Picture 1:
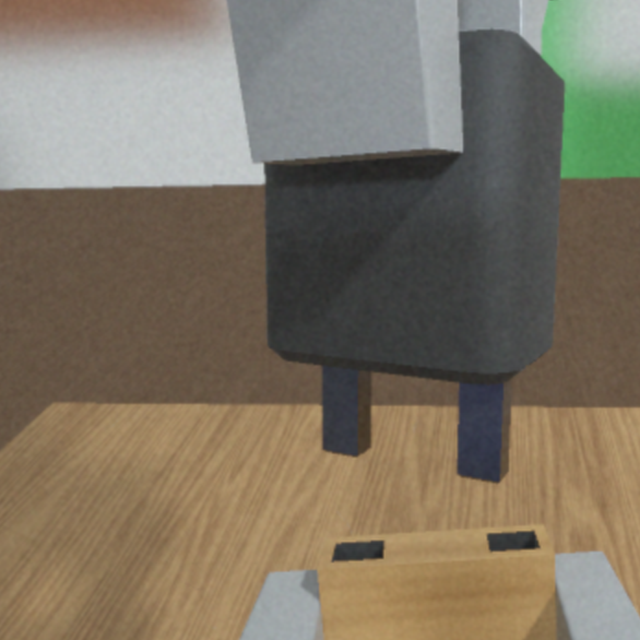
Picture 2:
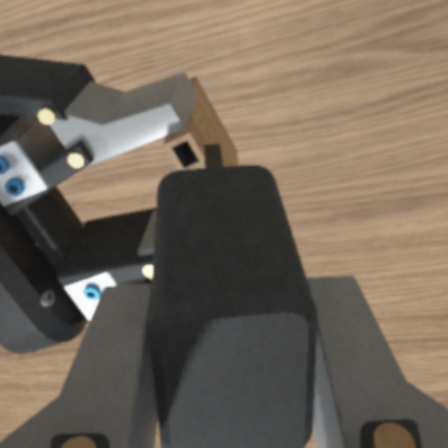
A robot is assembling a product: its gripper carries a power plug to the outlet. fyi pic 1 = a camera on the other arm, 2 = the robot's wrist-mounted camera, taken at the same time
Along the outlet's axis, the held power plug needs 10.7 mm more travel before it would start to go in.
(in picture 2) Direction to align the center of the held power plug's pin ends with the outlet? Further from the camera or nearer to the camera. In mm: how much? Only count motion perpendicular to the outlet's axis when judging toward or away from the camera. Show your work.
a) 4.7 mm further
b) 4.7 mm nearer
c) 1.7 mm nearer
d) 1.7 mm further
Picture 2: tip at (213, 192), outlet at (204, 186)
Picture 1: tip at (411, 463), outlet at (436, 545)
Let g be the gap along the axis, d the offset away from picture 2's camera, and s the offset to the right in picture 2
s ≈ 2.6 mm
In picture 2 it looks 1.4 mm out along the axis: 0.51 g + 0.86 d - 0.01 s = 1.4
In picture 1 it looks 11.5 mm out along the axis: 0.86 g - 0.25 d + 0.45 s = 11.5
Solving: g = 10.7 mm, d = -4.7 mm
Answer: a
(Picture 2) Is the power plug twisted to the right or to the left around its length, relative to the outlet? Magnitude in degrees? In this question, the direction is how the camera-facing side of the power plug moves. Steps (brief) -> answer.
Across its tip, its midline runs from (206, 192) to (221, 191)
Matched to the outlet, that would run from (206, 195) to (220, 188)
So it's rolled about 25° to the right
Answer: Right, 25°
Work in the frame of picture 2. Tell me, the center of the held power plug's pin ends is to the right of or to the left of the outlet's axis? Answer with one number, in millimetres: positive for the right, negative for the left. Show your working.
Tip at (213, 192), outlet at (204, 186)
Gap along the axis ≈ 10.7 mm
Pushed straight in, it lands at (214, 171)
Its miss has a component of 9.3 px to the right
Scale that way ≈ 3.64 px/mm
Offset = 9.3 / 3.64 = 2.6 mm
Answer: +2.6
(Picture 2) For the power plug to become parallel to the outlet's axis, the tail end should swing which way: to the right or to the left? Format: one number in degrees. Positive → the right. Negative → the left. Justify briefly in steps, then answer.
Tip at (213, 192)
50 mm back along its center line: (233, 363)
If it were straight, that would be at (212, 354)
The difference has a component of 21.3 px to the right
At about 6.02 px/mm, that's 21.3 / 6.02 = 3.5 mm
Its tail end leans asin(3.5 / 50) = 4° that way, so its tip points to the left
Answer: -4
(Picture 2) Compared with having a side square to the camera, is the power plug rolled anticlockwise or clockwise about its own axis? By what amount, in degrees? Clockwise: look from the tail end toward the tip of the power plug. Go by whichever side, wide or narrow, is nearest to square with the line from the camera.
Clockwise, 3°
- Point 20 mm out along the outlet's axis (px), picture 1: (429, 412)
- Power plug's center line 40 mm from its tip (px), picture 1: (416, 185)
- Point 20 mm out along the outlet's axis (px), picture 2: (202, 230)
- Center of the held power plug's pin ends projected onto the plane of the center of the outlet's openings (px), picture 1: (415, 530)
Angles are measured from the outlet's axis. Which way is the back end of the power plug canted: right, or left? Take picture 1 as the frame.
It's canted right.
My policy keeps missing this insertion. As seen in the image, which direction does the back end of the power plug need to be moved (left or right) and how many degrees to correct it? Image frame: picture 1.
Left, 4 degrees
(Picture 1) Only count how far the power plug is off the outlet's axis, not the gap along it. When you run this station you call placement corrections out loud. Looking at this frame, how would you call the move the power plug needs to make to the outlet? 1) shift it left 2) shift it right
2
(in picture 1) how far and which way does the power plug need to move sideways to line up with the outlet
2.9 mm right
